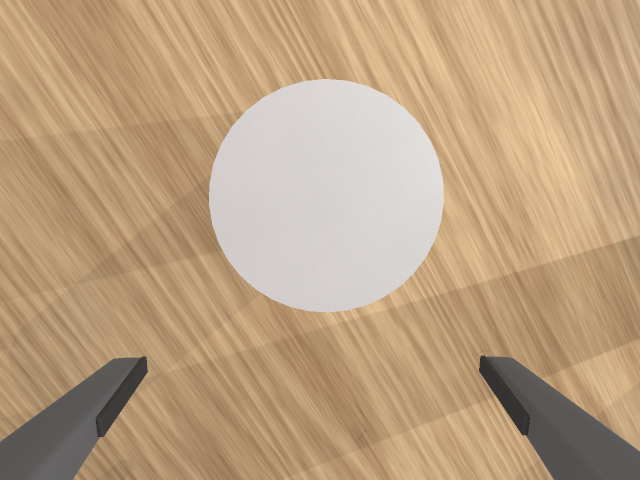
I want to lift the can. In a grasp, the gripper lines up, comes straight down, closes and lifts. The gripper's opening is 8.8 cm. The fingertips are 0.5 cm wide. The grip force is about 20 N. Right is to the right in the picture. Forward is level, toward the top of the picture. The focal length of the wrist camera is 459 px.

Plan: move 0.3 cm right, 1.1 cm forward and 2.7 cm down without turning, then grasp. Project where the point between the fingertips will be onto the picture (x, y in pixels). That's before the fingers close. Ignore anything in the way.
(324, 290)

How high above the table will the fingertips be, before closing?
11.2 cm

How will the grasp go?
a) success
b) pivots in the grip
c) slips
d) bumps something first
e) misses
c

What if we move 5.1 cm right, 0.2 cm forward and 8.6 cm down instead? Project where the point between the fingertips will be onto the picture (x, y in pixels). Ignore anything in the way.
(429, 263)

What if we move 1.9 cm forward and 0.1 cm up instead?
(313, 296)

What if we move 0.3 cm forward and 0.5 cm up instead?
(314, 363)

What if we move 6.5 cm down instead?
(314, 282)
